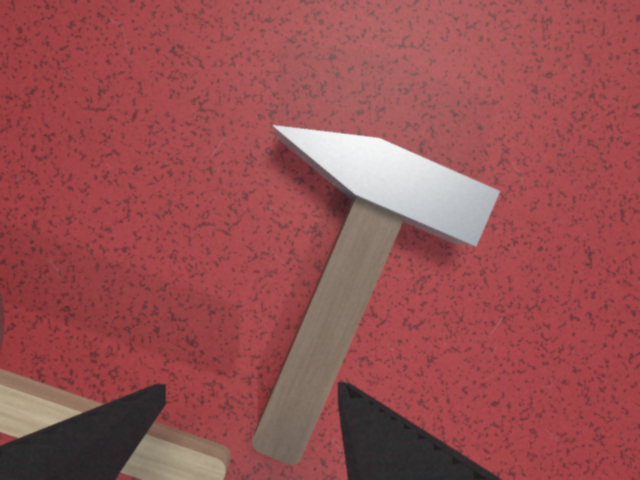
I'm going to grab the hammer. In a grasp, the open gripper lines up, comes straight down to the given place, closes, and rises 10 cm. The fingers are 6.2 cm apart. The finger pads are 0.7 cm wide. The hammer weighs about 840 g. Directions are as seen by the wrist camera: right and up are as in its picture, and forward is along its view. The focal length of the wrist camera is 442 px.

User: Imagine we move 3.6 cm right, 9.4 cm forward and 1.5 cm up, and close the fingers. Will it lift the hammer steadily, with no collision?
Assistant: No.
